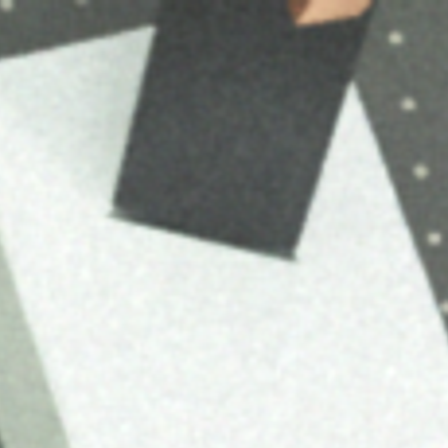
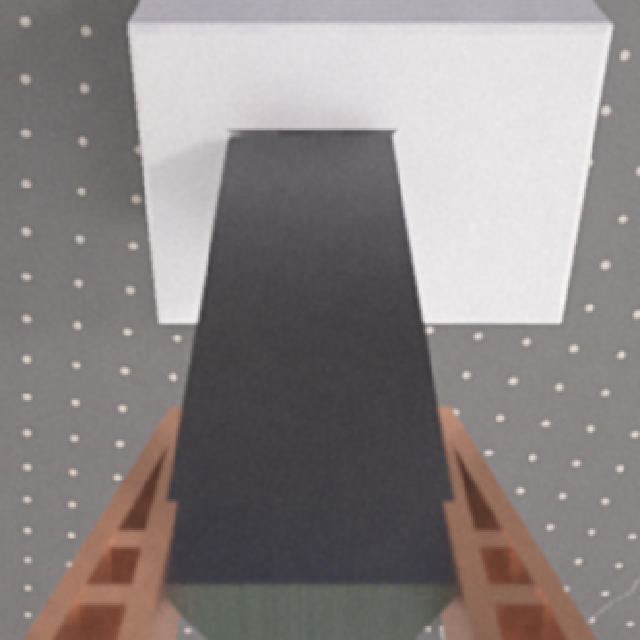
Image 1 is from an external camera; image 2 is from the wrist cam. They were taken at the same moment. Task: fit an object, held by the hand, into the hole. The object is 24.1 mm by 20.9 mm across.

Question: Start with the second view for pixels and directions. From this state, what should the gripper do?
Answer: It's lined up and straight, so slide it straight in.
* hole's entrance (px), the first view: (213,192)
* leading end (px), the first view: (215,182)
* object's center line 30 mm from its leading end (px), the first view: (250,57)
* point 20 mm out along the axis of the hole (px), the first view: (236,110)
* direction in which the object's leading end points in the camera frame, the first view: [0.01, 0.37, 0.93]
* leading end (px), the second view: (310,180)
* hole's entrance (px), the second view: (311,174)
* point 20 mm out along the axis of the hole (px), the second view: (311,237)
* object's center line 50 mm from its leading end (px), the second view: (310,380)
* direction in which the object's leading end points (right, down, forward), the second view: [0.00, -0.57, 0.82]
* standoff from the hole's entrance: 2 mm
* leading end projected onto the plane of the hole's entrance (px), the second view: (310,174)
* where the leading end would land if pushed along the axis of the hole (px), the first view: (212,190)
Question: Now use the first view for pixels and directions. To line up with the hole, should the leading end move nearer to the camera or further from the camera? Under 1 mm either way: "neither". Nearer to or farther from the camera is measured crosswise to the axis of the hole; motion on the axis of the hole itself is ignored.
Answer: neither
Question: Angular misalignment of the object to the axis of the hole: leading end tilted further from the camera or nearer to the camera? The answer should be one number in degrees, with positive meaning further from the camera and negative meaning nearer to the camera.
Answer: 0
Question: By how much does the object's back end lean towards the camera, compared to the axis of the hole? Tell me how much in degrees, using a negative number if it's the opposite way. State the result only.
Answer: 0
